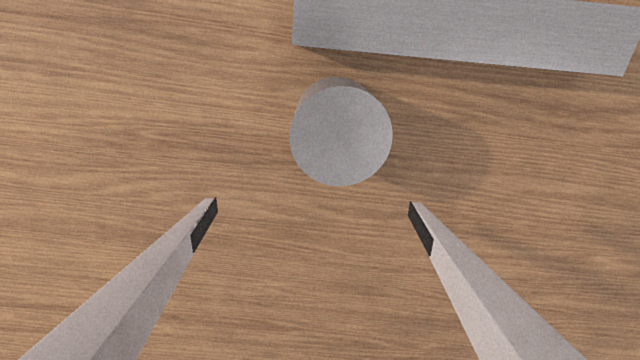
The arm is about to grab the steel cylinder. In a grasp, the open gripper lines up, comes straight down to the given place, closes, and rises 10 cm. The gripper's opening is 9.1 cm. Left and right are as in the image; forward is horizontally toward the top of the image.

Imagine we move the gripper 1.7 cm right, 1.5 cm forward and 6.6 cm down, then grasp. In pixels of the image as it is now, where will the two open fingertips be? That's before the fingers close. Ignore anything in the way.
(270, 135) and (410, 138)

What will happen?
It's held firmly, and lifts cleanly.

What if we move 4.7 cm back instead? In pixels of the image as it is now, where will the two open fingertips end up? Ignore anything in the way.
(228, 283) and (398, 286)

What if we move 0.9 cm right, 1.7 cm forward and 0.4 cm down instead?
(234, 167) and (428, 171)

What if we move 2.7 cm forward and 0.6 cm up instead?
(205, 154) and (419, 159)

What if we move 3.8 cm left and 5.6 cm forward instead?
(106, 82) and (331, 87)
